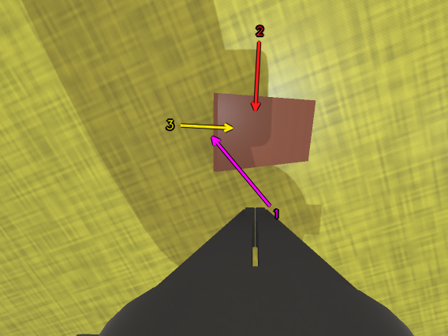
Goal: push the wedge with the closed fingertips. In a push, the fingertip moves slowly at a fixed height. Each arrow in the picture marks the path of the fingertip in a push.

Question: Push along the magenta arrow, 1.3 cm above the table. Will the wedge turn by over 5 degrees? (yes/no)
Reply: yes
